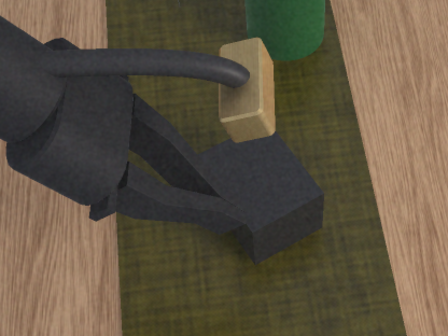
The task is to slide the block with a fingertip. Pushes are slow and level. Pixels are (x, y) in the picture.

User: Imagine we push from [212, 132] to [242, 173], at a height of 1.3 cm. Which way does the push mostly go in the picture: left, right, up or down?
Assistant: down

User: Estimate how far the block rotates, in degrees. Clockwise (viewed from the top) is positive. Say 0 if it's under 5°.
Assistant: 0
